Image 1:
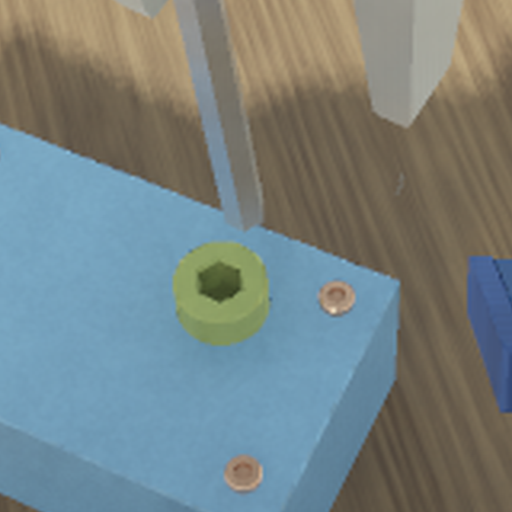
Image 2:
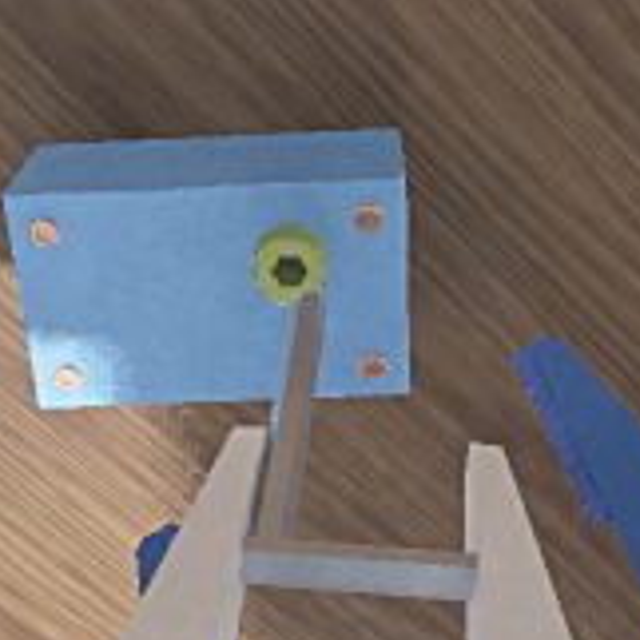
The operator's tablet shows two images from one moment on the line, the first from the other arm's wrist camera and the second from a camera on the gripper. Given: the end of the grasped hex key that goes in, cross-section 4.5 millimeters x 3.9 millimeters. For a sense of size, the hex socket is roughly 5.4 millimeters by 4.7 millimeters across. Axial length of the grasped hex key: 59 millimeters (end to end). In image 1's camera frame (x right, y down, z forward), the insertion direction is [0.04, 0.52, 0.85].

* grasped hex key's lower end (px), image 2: (311, 304)
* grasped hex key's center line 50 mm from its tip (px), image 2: (272, 520)
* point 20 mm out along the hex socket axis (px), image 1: (207, 180)
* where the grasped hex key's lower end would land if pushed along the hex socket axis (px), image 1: (251, 283)
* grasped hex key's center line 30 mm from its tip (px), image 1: (206, 35)
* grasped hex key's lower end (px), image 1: (245, 214)
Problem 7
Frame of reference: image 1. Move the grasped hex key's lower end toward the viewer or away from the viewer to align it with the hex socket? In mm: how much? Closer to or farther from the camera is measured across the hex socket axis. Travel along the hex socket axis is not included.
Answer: away, 1 mm
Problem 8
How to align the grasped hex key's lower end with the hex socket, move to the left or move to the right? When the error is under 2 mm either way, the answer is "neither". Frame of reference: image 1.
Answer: left
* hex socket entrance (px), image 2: (289, 272)
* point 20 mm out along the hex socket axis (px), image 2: (284, 330)
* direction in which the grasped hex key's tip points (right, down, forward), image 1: [0.11, 0.52, 0.85]
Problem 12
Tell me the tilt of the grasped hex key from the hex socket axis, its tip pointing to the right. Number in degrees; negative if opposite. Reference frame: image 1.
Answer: +4
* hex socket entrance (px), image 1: (219, 279)
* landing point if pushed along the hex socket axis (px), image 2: (313, 264)
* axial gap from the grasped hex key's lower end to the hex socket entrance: 14 mm
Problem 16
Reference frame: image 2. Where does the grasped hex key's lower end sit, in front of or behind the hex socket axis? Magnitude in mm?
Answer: in front, 1 mm
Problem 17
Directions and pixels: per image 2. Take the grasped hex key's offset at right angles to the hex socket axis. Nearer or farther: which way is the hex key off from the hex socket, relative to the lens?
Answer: Nearer
